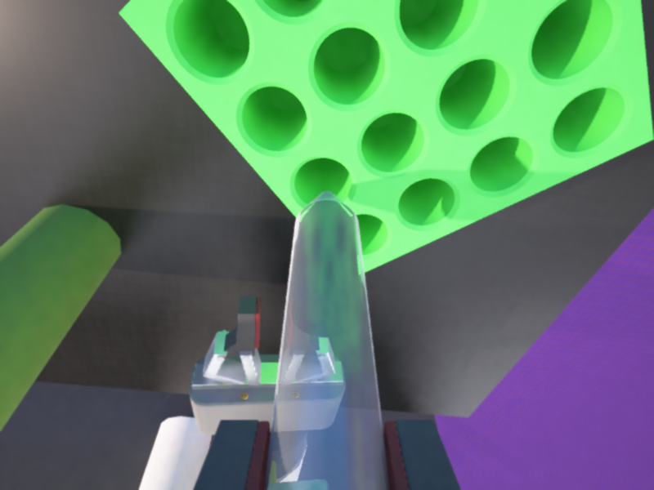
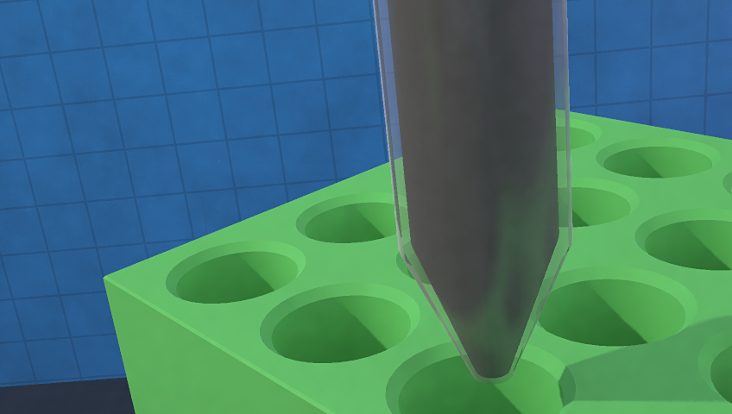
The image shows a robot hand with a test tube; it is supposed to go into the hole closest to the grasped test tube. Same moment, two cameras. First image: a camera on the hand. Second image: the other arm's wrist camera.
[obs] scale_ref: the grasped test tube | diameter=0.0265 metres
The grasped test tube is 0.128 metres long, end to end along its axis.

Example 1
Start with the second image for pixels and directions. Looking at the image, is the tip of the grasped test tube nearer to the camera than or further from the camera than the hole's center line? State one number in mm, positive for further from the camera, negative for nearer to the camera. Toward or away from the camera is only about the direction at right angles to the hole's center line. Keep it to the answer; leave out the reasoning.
-2.6
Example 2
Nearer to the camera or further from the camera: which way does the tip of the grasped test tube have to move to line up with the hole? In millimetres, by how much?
2.6 mm further
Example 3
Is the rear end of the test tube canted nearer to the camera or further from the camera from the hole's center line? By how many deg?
0°
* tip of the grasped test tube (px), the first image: (326, 197)
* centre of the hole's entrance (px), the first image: (323, 186)
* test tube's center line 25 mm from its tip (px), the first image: (326, 228)
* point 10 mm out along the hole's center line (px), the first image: (323, 197)
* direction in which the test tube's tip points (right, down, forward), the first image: [0.00, -0.63, 0.78]
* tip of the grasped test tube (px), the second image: (493, 372)
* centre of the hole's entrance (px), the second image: (479, 386)
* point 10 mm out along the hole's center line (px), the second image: (475, 335)
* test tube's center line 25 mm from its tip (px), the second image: (483, 233)
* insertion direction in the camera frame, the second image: [0.11, 0.92, 0.37]
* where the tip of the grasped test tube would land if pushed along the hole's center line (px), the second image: (494, 395)
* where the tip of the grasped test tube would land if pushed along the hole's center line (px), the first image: (326, 192)
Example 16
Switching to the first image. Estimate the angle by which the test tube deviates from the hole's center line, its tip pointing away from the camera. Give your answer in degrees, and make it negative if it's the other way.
0
